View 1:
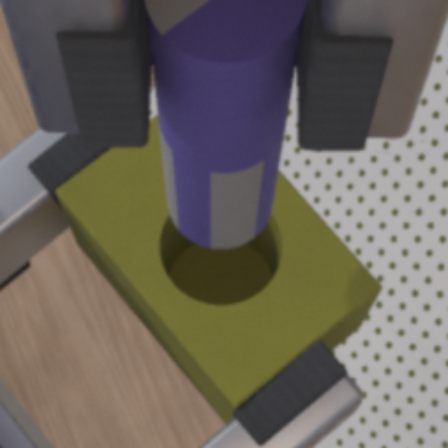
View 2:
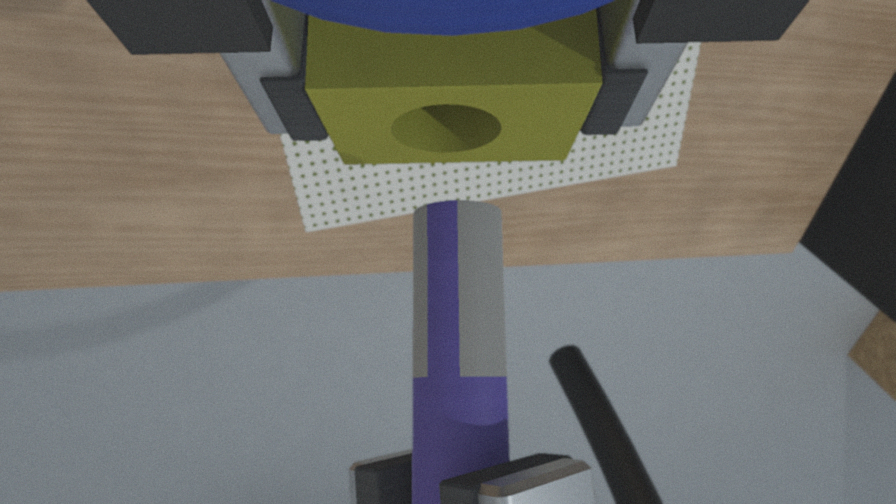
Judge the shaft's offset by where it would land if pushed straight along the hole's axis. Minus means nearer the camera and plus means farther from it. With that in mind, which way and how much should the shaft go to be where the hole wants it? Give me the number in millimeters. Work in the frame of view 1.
-2.6 mm
